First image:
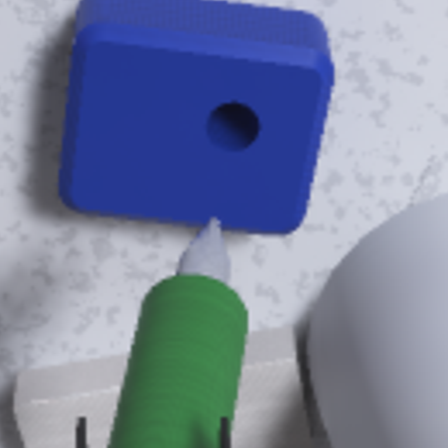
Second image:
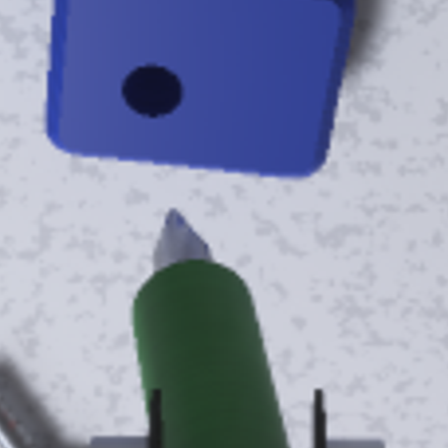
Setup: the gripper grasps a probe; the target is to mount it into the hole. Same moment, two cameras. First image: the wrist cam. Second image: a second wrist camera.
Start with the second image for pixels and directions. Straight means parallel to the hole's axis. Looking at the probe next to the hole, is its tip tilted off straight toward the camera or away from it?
Its tip is tilted off away from the camera.

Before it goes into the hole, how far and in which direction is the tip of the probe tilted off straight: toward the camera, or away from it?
6° away from the camera

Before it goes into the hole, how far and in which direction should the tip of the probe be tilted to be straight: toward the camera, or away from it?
6° toward the camera

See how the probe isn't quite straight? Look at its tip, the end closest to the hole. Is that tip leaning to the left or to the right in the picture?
Left

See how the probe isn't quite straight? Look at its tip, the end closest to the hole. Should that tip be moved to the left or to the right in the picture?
Right

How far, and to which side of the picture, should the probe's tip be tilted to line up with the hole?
7° to the right

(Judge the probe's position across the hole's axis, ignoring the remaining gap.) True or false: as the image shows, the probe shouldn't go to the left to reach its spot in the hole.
False

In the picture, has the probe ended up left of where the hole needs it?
No
